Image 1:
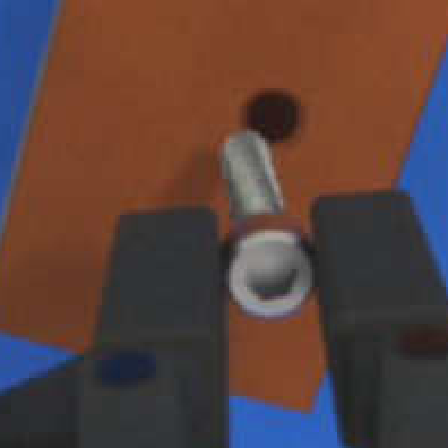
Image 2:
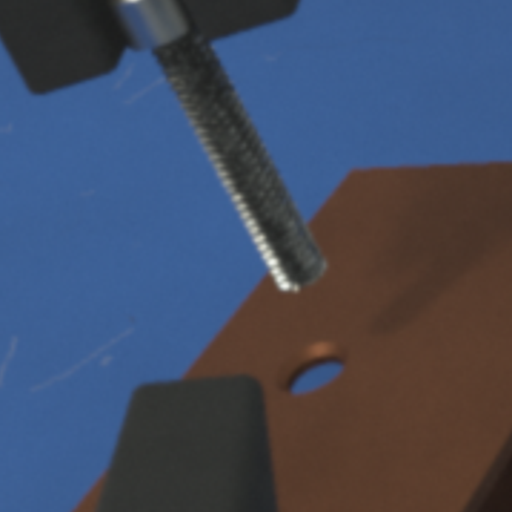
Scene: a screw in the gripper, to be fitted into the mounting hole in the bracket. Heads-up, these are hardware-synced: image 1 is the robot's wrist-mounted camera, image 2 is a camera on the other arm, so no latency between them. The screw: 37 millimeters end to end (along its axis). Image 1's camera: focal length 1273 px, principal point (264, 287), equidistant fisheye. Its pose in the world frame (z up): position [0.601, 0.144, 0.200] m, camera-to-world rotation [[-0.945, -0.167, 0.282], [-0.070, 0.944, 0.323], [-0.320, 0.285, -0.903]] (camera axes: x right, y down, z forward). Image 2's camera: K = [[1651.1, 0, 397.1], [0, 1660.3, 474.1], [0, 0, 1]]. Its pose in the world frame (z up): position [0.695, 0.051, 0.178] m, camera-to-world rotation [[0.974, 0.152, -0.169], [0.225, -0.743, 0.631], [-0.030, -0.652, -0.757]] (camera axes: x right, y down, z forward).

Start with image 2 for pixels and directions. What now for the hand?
Swing the screw's rear end 2 degrees right and 2 degrees to the near side, pivoting on its tip. Shift the screw 4 mm left and 1 mm to the far side. Then slide it straight in.
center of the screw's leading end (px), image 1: (244, 152)
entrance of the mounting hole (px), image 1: (273, 120)
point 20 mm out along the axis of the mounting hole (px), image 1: (279, 169)
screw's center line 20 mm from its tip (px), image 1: (257, 213)
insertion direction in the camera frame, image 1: [-0.03, -0.41, 0.91]
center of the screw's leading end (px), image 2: (303, 276)
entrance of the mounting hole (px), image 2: (311, 367)
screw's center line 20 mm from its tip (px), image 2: (220, 120)
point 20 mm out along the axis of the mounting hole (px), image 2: (239, 224)
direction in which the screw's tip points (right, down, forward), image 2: [0.40, 0.73, 0.55]
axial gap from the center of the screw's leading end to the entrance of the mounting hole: 12 mm
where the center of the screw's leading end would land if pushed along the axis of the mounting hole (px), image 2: (343, 358)
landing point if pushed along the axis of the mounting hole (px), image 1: (242, 124)
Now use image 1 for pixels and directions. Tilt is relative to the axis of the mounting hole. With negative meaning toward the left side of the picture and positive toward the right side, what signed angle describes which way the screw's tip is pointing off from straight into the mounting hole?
-3°
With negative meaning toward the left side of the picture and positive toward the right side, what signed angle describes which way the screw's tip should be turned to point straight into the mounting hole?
+3°
